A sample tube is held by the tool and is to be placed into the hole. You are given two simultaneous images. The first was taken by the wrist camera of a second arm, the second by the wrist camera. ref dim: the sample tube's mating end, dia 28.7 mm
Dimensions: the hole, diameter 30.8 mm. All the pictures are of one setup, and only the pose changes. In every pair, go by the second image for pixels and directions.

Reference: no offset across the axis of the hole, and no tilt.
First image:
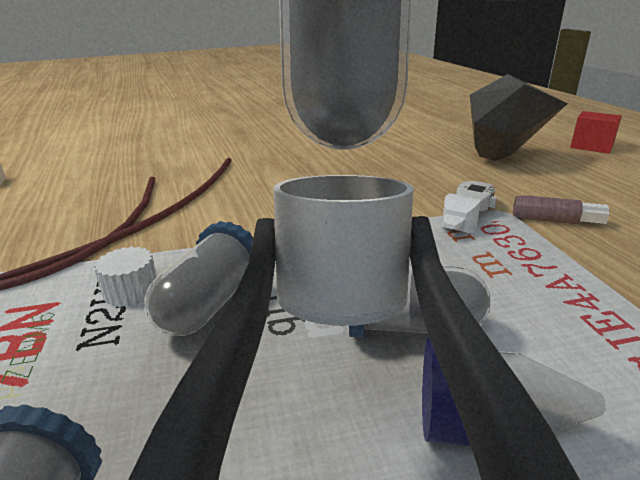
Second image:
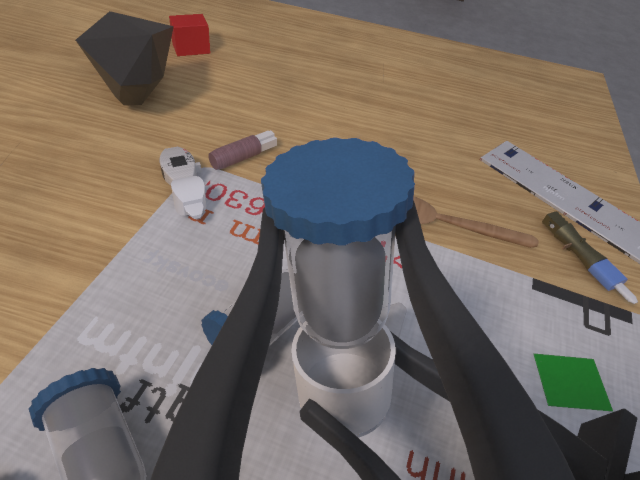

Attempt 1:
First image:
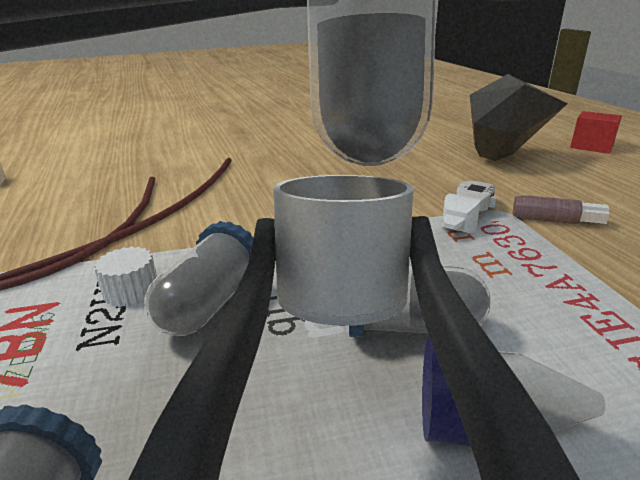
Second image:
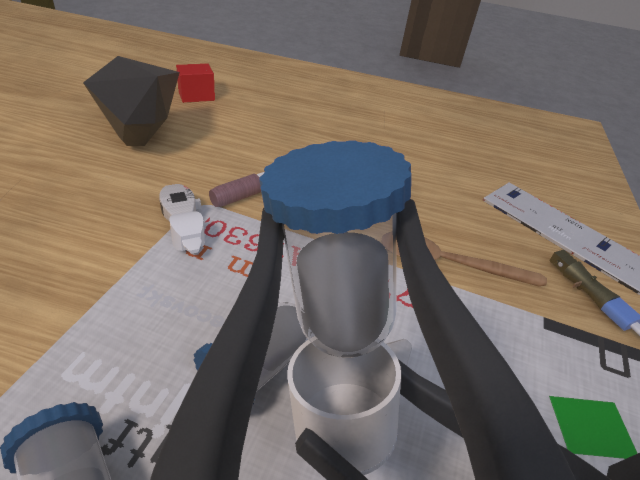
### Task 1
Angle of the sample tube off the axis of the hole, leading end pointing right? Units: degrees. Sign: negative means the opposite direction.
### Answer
2
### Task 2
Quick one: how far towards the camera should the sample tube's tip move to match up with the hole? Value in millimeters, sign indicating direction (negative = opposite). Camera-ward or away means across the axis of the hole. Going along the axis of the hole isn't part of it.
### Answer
6.9
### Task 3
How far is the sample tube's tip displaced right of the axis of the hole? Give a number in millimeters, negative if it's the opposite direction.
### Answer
1.9

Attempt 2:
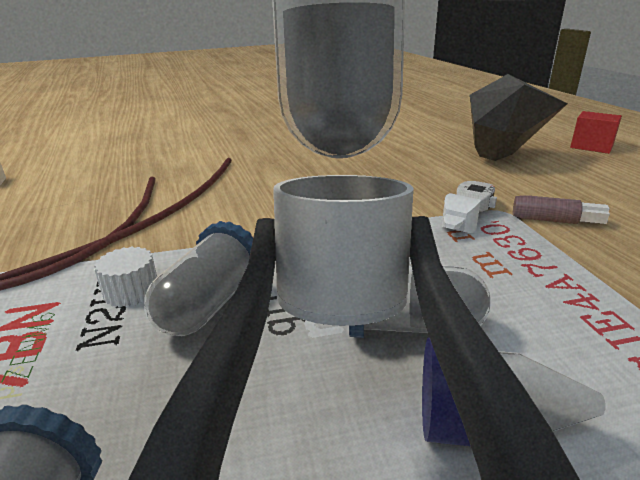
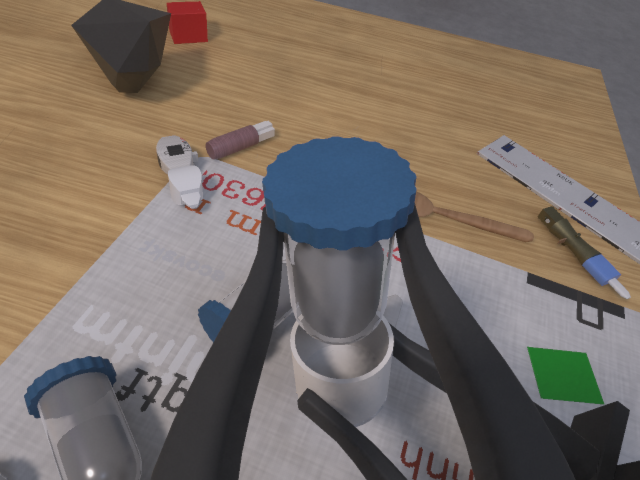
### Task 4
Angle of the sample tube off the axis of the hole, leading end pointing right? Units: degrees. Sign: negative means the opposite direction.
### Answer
-1
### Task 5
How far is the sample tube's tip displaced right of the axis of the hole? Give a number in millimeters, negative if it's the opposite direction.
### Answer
-1.0
